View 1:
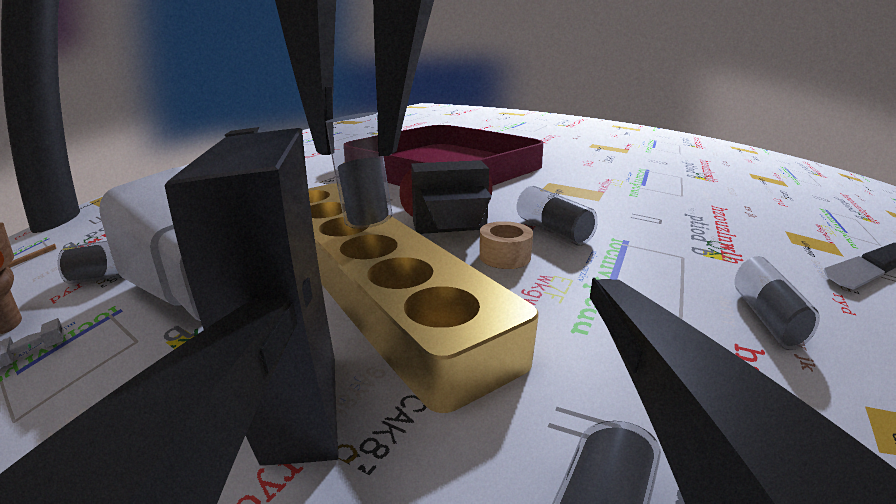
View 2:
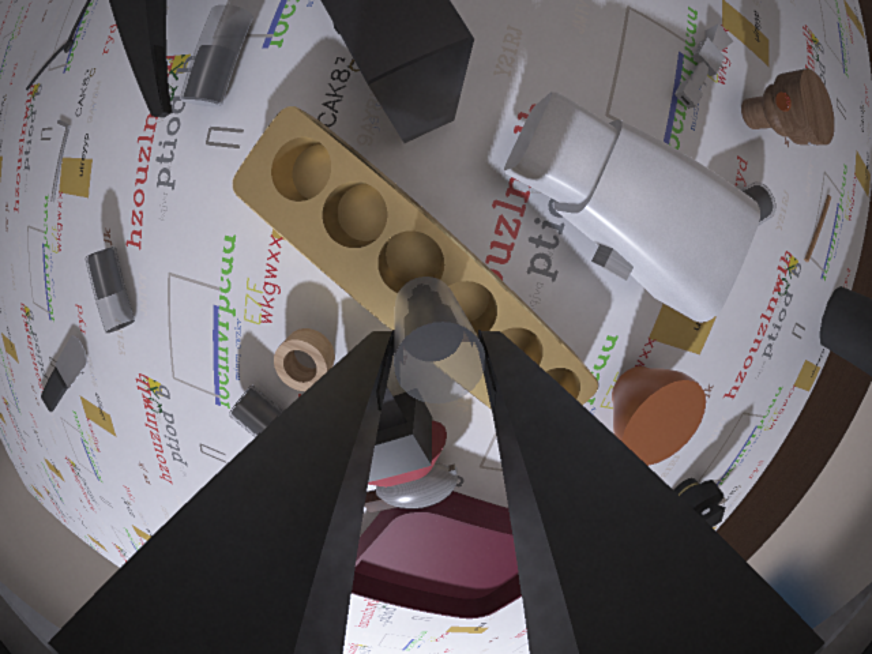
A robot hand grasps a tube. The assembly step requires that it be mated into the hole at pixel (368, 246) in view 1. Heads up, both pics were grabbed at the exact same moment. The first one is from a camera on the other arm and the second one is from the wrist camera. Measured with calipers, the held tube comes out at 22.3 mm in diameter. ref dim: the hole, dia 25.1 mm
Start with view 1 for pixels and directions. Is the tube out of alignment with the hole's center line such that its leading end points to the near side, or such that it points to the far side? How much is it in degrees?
2.5° to the near side
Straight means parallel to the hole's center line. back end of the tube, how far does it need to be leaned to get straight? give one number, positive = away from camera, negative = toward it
-2.5°
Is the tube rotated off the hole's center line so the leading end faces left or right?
right
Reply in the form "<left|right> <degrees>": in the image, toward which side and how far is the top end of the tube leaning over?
left 5.6
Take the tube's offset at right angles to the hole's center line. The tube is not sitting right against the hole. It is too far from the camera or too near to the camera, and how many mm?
Too far from the camera, by 15.3 mm.
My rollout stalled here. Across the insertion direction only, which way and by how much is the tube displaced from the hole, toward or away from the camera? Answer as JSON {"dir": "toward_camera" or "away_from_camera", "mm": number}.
{"dir": "away_from_camera", "mm": 15.3}
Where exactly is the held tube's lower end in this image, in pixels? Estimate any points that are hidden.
(368, 220)
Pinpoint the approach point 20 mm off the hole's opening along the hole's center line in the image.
(364, 202)
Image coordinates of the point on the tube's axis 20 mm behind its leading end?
(361, 178)
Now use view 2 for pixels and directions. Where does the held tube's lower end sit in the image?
(425, 305)
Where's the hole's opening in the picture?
(410, 264)
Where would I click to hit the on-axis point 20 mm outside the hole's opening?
(406, 276)
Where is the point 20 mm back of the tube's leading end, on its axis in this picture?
(430, 324)
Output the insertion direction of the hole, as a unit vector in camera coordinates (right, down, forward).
[0.00, -0.32, 0.95]
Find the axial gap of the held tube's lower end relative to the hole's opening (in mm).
5.9
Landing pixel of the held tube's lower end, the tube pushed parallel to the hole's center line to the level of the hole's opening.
(425, 300)
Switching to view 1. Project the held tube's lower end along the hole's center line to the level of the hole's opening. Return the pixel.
(369, 232)
